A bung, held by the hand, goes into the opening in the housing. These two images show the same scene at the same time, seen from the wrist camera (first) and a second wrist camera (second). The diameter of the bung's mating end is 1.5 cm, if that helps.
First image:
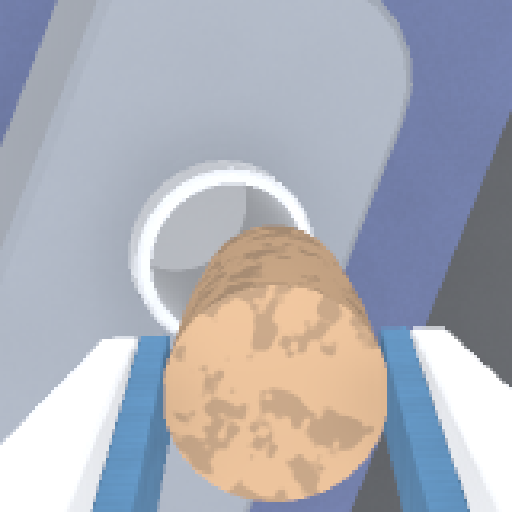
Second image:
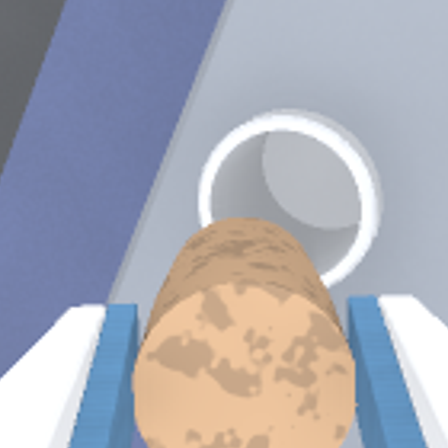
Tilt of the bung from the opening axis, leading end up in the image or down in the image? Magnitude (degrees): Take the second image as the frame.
1° up

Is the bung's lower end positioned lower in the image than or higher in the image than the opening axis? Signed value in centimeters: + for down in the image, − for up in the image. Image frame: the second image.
0.25

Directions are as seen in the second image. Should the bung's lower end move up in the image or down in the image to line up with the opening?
up

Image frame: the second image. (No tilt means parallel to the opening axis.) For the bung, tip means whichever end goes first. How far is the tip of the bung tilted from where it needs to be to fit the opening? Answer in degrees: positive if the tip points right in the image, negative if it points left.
-16°

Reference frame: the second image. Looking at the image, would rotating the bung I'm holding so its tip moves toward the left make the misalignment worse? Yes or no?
Yes
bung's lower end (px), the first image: [273, 296]
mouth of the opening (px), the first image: [228, 259]
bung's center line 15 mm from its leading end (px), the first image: [275, 358]
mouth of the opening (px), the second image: [284, 206]
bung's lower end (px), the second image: [242, 287]
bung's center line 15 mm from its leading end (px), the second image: [244, 352]
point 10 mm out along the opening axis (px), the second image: [260, 231]
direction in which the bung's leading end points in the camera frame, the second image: [-0.04, -0.14, 0.99]
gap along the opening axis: 1.94 cm
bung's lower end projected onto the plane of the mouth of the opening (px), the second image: [292, 231]
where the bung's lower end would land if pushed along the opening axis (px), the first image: [220, 236]
